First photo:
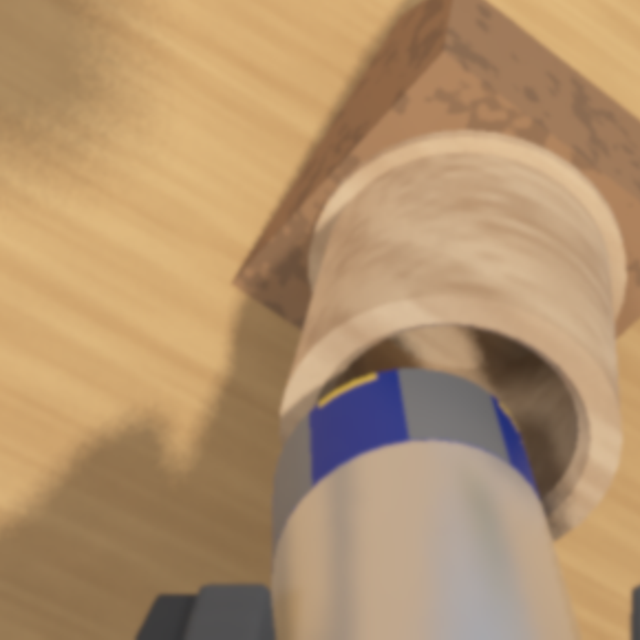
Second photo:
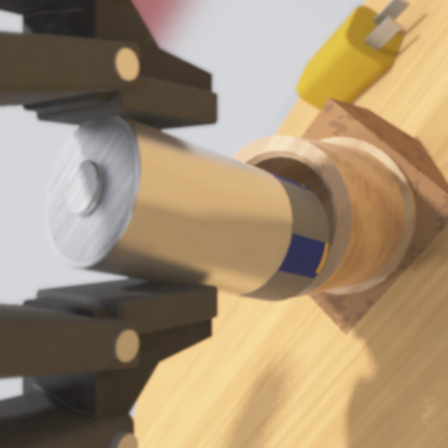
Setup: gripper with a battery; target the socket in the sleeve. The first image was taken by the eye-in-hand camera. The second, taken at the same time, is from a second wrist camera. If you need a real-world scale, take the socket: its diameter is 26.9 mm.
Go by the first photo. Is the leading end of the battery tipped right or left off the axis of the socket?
Left
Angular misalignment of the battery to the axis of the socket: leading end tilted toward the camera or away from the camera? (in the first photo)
Away
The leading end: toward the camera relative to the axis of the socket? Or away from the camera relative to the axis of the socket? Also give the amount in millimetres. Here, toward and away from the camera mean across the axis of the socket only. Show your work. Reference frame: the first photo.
The first photo: leading end at (401, 478), socket at (451, 438)
The second photo: leading end at (277, 240), socket at (275, 217)
Let g be the gap along the axis, d the offset away from the first photo's camera, and s the offset to the right in the first photo
s ≈ -4.6 mm
In the first photo it looks 4.3 mm out along the axis: 0.67 g + 0.74 d + 0.02 s = 4.3
In the second photo it looks -0.4 mm out along the axis: 0.53 g - 0.84 d - 0.15 s = -0.4
Solving: g = 3.0 mm, d = 3.2 mm
Final answer: Away, 3.2 mm
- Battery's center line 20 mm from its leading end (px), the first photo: (422, 619)
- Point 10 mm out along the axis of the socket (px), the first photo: (443, 511)
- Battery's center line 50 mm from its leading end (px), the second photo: (87, 188)
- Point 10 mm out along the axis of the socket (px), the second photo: (249, 217)
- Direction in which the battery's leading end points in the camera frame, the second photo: [0.73, 0.21, 0.65]
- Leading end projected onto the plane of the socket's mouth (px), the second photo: (285, 240)
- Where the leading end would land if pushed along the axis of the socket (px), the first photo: (404, 457)
